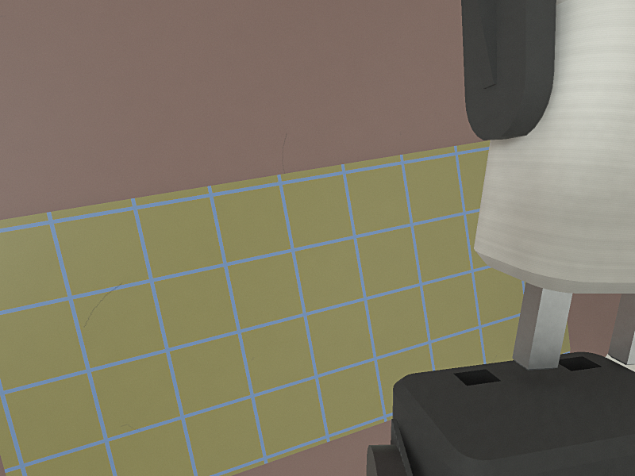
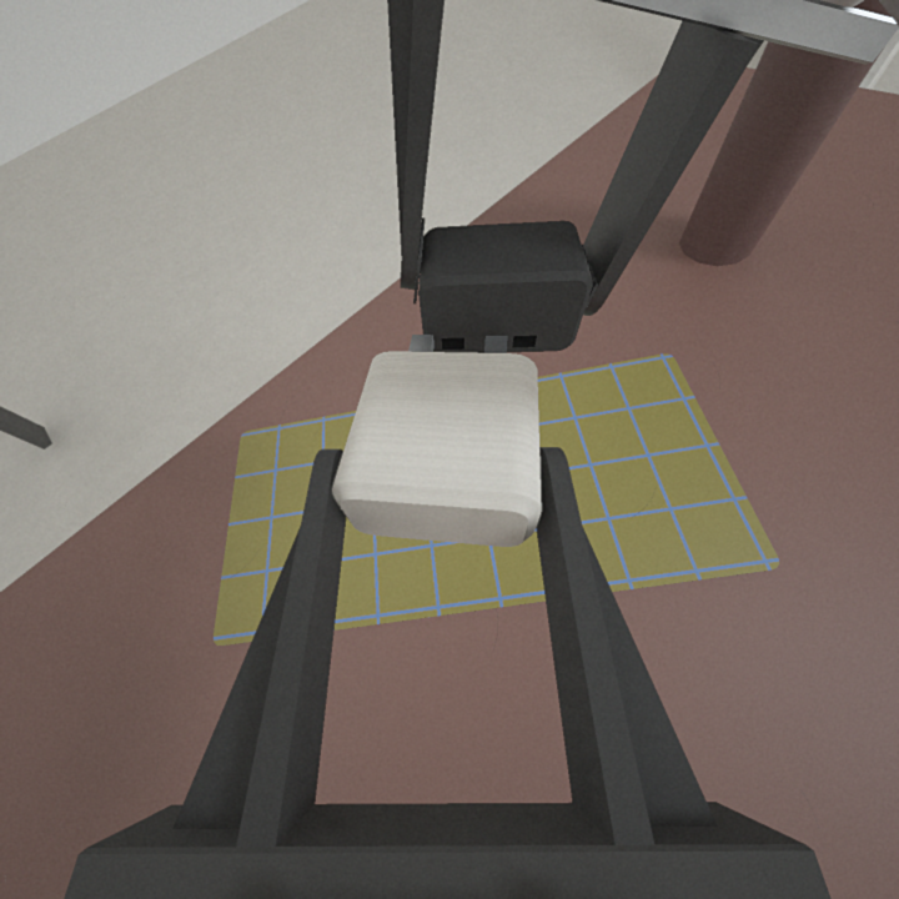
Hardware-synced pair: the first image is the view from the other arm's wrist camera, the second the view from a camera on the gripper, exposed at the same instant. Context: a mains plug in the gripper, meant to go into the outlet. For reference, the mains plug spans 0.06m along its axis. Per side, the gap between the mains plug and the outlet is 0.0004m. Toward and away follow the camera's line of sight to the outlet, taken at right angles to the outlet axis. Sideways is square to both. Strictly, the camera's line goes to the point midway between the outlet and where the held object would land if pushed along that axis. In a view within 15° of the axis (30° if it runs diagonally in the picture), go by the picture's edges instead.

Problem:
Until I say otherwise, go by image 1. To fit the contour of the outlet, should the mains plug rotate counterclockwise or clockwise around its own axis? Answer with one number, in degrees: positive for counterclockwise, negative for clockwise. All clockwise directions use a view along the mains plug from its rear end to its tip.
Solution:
-2
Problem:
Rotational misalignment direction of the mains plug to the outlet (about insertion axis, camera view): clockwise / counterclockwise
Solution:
counterclockwise
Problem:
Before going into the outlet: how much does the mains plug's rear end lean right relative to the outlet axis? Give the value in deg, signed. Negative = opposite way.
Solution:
+6
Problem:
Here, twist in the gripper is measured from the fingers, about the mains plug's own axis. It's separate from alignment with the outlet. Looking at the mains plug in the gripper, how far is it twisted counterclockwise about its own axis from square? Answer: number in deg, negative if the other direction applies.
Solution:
+5
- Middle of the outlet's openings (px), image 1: (528, 370)
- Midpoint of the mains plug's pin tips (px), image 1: (583, 363)
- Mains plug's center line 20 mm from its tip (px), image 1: (605, 260)
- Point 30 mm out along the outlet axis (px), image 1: (538, 215)
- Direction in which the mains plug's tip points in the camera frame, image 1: [-0.08, 0.98, 0.19]
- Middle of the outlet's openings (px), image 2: (488, 342)
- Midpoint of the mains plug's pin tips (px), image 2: (459, 339)
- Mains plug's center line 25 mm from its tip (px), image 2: (450, 401)
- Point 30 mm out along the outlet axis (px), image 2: (493, 420)
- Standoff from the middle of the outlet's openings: 2 mm
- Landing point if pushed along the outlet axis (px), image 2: (459, 335)
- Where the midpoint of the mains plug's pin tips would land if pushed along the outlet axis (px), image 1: (582, 372)
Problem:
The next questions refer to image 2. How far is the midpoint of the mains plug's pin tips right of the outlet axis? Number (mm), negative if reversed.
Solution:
-9
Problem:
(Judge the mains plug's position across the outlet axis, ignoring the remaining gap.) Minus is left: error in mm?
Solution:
-9 mm
